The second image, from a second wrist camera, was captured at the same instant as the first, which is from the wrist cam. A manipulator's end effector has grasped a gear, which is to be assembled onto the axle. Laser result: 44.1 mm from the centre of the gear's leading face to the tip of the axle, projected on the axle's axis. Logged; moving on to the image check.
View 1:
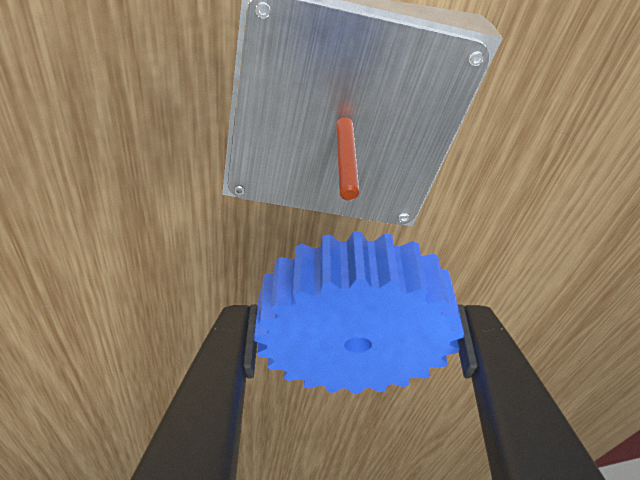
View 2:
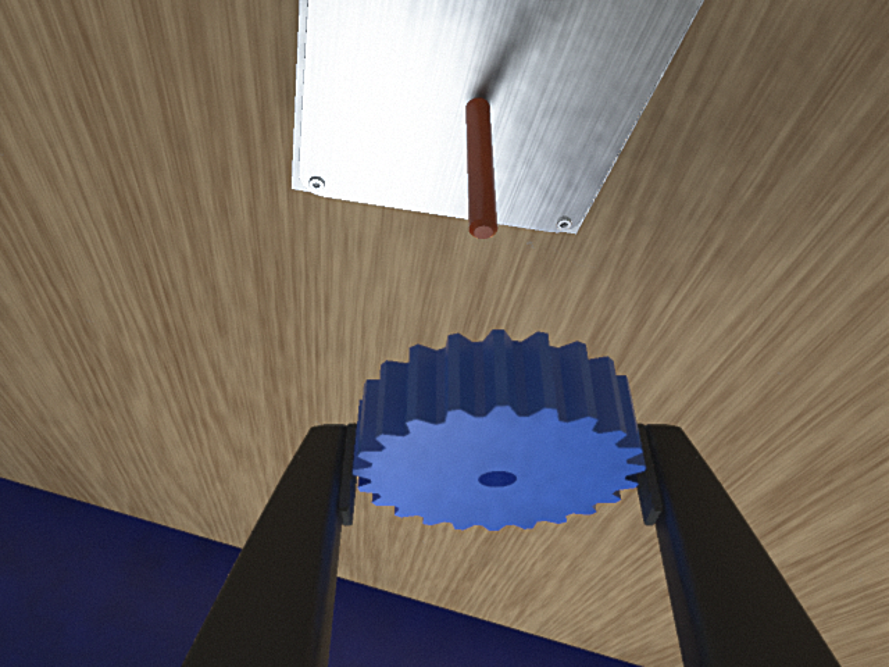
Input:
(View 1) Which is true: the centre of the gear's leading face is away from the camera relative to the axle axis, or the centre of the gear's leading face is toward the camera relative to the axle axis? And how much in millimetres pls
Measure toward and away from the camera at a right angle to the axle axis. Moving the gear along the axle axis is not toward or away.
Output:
0.7 mm toward

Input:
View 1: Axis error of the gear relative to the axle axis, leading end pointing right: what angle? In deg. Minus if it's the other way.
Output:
0

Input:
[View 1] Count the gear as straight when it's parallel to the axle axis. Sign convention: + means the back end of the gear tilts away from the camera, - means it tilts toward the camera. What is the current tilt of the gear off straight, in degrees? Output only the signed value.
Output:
+2

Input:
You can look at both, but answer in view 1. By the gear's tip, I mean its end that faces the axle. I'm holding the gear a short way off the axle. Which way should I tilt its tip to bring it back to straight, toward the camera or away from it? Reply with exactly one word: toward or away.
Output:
away
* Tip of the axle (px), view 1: [349, 195]
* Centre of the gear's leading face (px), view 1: [355, 299]
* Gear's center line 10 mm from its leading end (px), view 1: [357, 331]
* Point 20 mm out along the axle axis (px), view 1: [352, 237]
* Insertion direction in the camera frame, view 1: [0.00, -0.69, 0.72]
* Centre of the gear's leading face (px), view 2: [494, 409]
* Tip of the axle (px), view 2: [483, 232]
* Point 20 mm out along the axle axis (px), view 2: [486, 304]
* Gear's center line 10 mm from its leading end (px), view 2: [496, 459]
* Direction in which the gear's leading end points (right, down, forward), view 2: [0.00, -0.80, 0.60]
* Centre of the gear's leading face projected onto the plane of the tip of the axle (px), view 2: [485, 234]
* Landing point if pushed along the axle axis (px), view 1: [348, 193]
